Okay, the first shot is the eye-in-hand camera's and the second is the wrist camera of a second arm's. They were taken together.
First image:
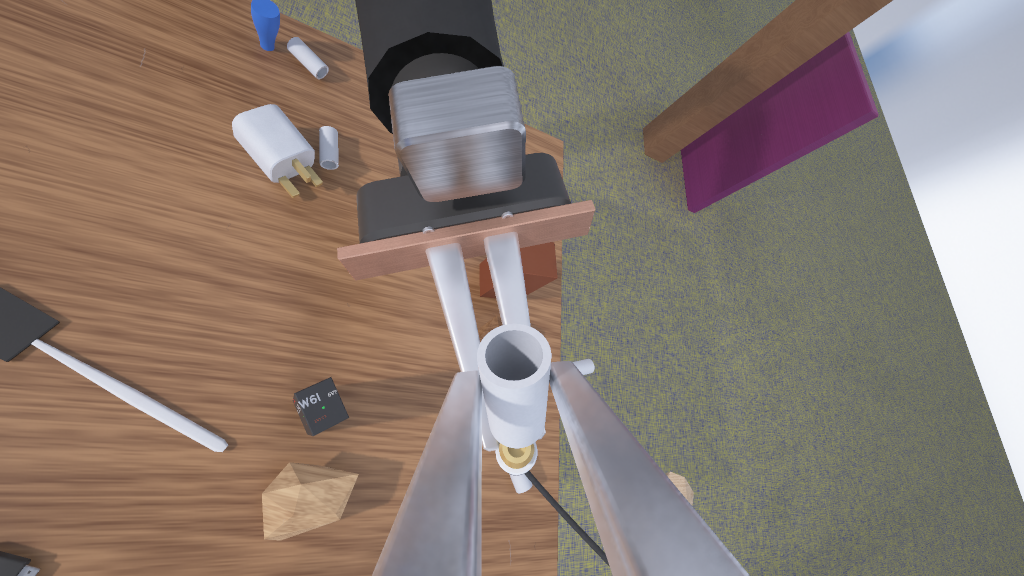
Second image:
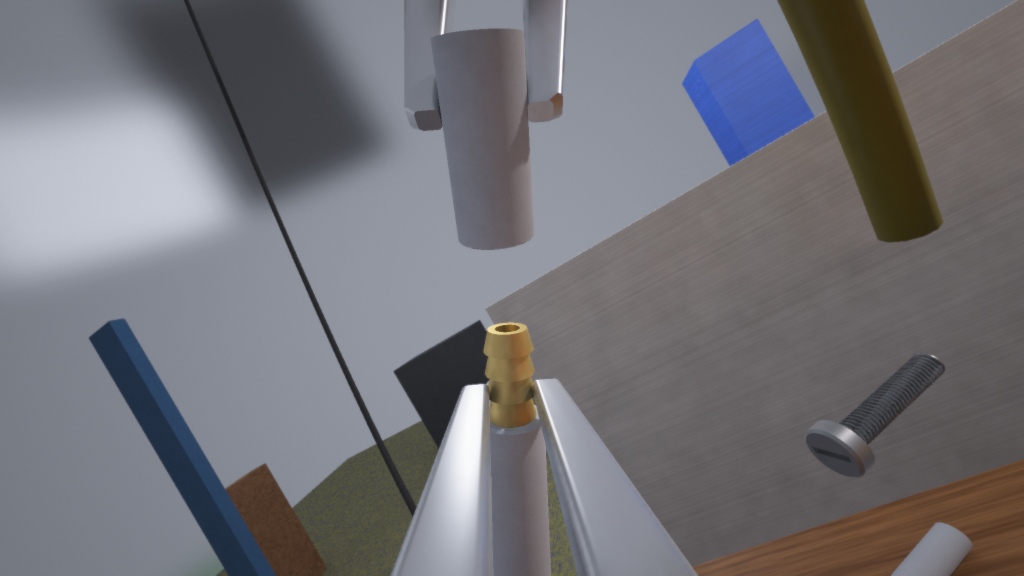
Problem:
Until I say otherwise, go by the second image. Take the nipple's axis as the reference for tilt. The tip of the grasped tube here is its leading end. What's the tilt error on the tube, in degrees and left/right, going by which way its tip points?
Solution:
2° right
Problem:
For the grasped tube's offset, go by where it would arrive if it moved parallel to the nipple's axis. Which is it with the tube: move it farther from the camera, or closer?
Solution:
Move it farther from the camera, 6 mm.
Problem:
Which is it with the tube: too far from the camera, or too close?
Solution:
Too close to the camera, 6 mm.
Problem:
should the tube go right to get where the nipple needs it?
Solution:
yes
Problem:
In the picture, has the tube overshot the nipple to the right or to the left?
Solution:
It has overshot to the left.
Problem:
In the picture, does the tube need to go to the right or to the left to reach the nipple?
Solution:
It needs to go to the right.
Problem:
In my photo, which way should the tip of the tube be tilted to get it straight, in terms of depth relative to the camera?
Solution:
Toward the camera
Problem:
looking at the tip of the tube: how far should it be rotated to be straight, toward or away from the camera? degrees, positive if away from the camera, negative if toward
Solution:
-15°
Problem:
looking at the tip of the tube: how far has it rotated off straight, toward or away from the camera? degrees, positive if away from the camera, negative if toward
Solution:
+15°
